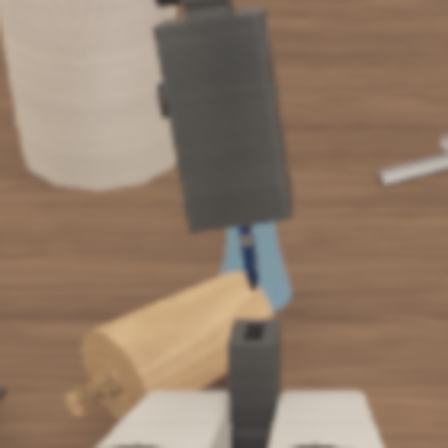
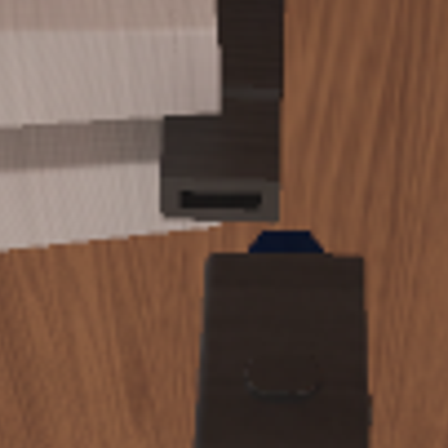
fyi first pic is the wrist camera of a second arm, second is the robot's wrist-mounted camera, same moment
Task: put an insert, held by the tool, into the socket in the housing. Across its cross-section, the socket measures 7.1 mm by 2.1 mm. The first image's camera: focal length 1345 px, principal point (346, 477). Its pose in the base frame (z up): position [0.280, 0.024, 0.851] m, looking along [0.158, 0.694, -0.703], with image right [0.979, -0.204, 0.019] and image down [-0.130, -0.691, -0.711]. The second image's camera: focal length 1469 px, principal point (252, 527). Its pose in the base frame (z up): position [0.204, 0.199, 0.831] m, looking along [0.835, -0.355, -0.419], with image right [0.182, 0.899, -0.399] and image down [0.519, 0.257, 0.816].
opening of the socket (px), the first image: (254, 331)
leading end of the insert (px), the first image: (254, 286)
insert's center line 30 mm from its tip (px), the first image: (211, 16)
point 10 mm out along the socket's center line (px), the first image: (251, 244)
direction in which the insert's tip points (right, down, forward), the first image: [0.13, 0.91, 0.38]
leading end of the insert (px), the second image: (286, 234)
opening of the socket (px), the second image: (219, 200)
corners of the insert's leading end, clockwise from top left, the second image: (262, 230), (309, 231), (309, 238), (262, 237)
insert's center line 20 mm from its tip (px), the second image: (282, 412)
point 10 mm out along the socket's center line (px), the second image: (215, 292)
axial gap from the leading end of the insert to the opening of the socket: 3.7 mm
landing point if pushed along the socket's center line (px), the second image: (286, 200)
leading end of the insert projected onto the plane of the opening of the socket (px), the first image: (255, 317)
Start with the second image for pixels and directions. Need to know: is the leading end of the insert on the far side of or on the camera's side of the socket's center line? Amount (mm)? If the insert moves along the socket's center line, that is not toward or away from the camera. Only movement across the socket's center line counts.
camera's side, 0.3 mm
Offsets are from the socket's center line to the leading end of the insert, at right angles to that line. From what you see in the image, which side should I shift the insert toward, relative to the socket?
The left
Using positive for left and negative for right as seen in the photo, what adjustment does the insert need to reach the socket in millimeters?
+5.9 mm
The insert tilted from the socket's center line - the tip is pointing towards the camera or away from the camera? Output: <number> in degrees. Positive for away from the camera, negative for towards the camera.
8
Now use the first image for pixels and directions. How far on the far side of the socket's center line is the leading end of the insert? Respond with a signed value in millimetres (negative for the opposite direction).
5.9
